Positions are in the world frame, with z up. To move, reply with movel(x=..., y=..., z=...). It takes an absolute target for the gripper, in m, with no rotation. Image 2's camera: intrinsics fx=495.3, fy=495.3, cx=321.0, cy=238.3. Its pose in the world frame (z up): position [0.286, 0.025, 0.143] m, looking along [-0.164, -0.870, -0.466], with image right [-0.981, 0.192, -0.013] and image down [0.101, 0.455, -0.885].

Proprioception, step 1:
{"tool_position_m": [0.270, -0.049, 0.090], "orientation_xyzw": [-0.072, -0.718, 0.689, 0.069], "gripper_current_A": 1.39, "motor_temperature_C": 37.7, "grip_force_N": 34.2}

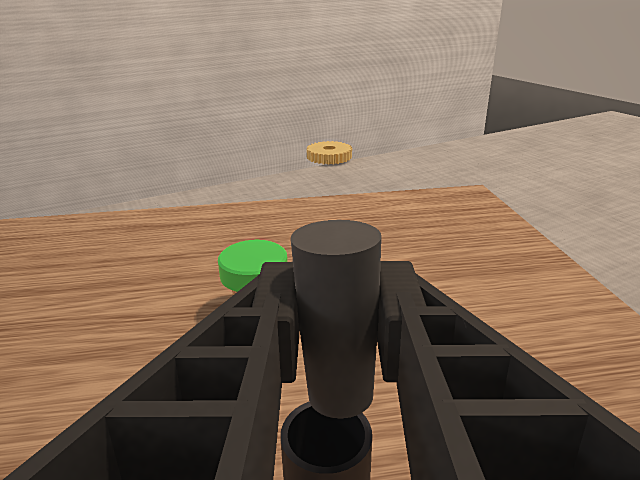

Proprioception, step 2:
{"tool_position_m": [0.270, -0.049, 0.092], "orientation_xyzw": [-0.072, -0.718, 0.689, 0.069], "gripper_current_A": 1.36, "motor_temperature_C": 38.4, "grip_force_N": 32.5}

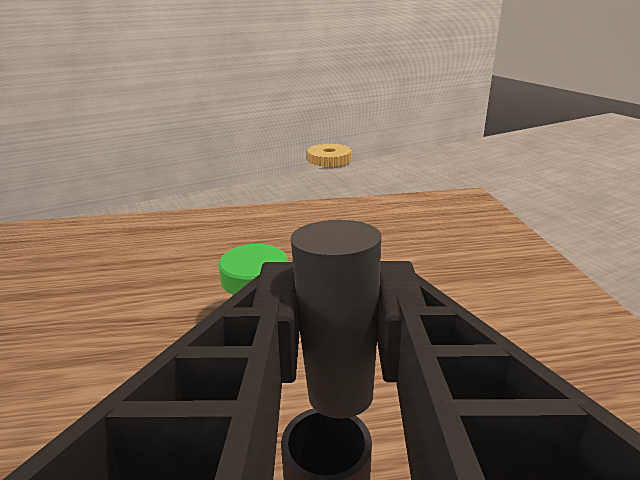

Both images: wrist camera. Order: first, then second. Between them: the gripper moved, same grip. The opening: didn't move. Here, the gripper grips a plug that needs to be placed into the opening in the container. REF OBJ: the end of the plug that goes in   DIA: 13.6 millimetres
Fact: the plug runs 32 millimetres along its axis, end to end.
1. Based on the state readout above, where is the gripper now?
[0.270, -0.049, 0.092]
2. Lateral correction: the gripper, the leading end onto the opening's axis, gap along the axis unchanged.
movel(x=0.273, y=-0.048, z=0.092)
